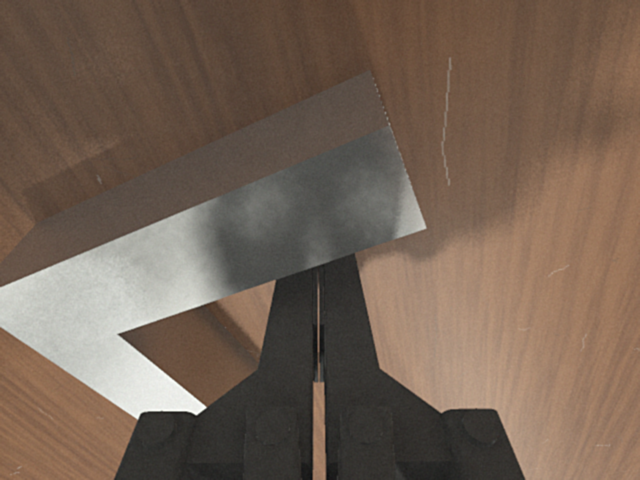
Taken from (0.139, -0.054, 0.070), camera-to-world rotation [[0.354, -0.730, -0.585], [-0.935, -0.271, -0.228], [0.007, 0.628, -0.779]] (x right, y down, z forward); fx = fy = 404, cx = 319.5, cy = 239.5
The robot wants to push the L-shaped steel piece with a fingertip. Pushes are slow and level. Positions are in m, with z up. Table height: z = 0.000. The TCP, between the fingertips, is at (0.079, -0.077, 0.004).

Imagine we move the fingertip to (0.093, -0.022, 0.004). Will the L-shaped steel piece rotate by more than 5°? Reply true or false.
true

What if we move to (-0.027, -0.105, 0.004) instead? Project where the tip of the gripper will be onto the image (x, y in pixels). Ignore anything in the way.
(289, 476)

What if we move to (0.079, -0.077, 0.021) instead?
(319, 337)

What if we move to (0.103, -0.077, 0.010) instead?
(364, 209)
